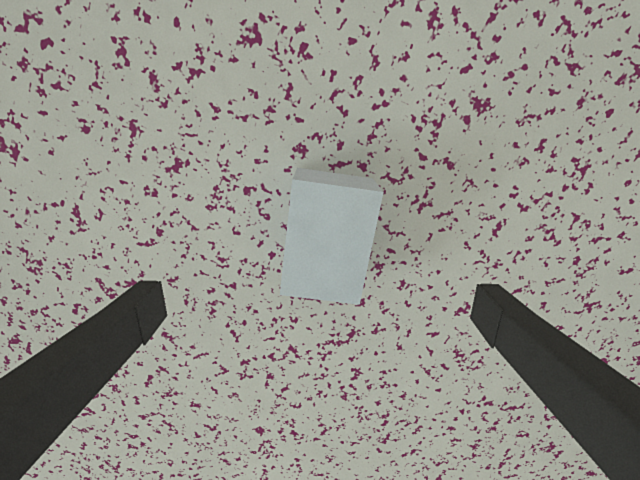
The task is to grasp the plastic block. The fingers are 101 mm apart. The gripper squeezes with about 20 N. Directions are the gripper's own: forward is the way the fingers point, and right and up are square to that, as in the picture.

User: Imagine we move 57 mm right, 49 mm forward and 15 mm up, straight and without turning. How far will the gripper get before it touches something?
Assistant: About 69 mm

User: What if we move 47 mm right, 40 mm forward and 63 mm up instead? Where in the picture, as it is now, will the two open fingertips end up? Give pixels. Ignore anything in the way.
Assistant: [310, 96] and [580, 99]

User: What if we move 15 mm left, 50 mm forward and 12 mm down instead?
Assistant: [182, 265] and [392, 267]

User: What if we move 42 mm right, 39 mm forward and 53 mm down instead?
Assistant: [300, 351] and [504, 353]

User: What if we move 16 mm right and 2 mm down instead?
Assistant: [213, 305] and [519, 308]
